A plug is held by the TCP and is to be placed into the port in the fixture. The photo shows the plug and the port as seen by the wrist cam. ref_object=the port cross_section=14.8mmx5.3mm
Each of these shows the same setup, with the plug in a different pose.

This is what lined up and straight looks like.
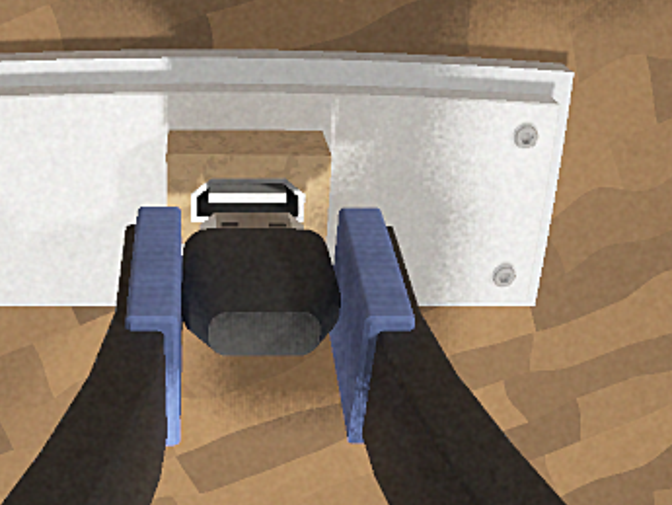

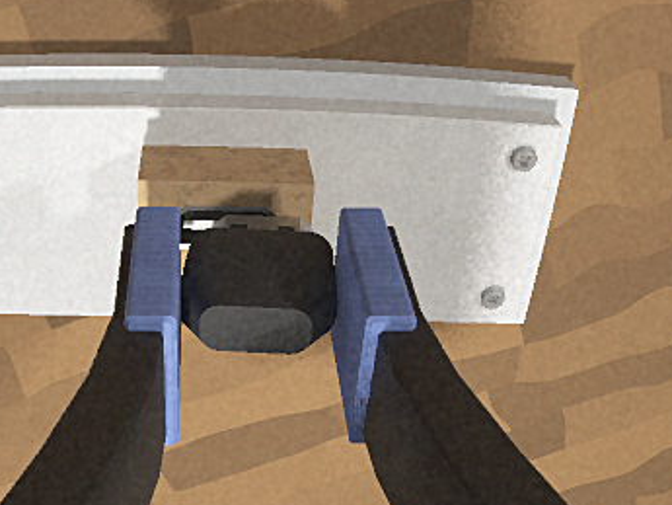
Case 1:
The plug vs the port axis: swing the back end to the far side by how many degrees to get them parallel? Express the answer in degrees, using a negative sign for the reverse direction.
7.7
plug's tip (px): (263, 230)
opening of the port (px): (224, 227)

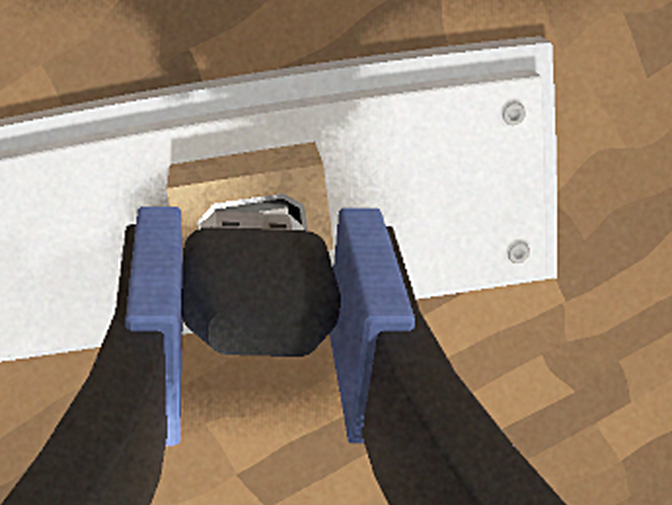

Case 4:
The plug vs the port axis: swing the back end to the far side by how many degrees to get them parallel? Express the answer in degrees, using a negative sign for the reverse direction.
-1.8
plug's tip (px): (251, 227)
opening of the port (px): (251, 219)

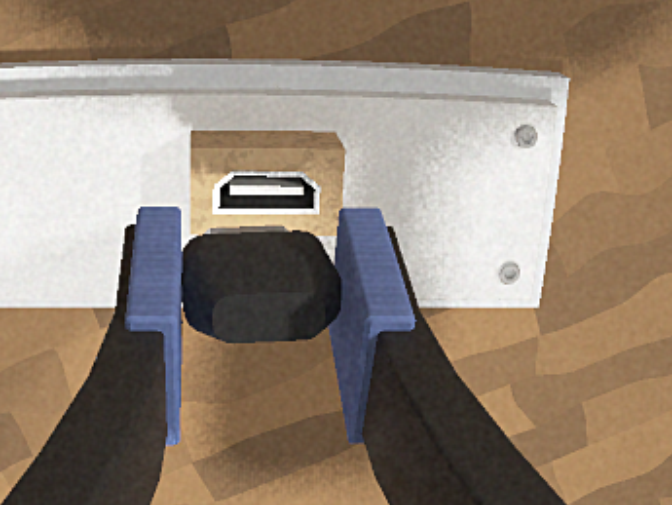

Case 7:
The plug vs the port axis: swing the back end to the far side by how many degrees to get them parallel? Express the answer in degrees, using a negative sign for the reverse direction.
3.3
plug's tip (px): (246, 241)
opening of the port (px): (267, 192)

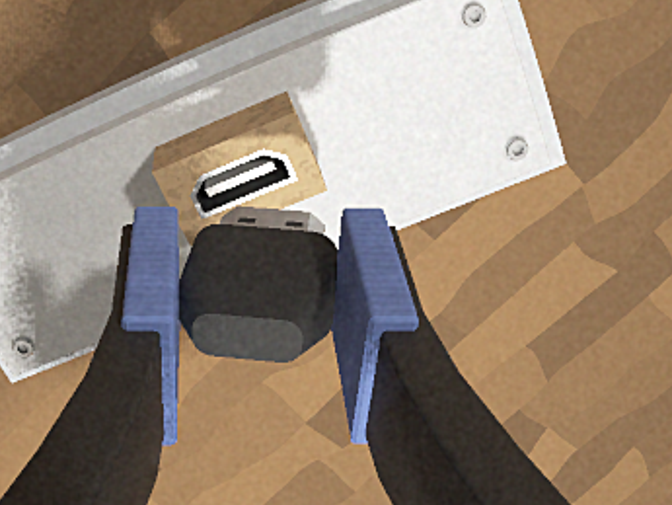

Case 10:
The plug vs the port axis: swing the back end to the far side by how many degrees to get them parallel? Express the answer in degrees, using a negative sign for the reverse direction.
-0.5
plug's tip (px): (273, 222)
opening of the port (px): (240, 181)

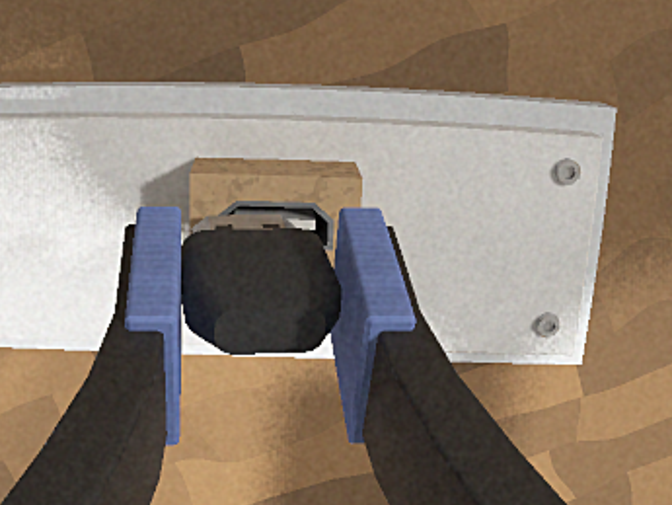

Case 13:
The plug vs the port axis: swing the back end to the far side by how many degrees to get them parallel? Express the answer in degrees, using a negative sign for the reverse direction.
-7.5
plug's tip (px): (243, 229)
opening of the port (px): (274, 225)

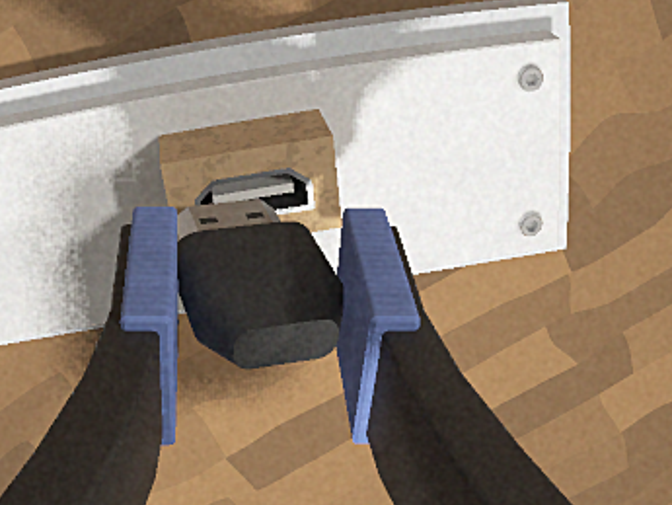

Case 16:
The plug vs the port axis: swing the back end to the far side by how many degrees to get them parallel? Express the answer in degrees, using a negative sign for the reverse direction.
-7.6
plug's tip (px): (223, 216)
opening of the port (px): (254, 196)

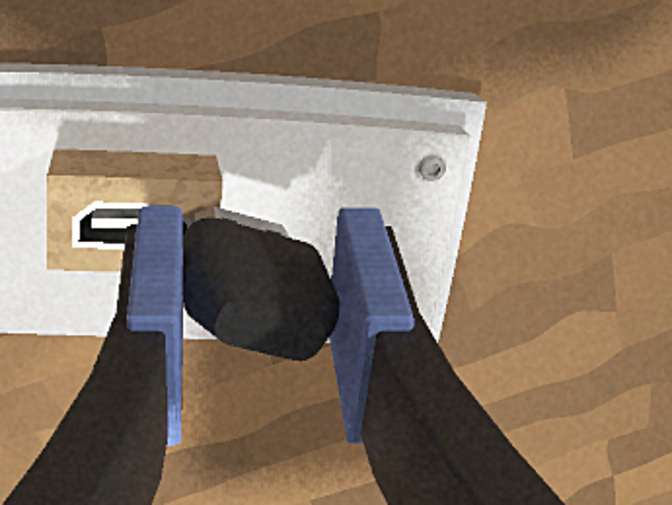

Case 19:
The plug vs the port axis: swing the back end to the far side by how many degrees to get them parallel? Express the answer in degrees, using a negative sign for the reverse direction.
0.0
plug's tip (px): (242, 229)
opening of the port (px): (132, 226)
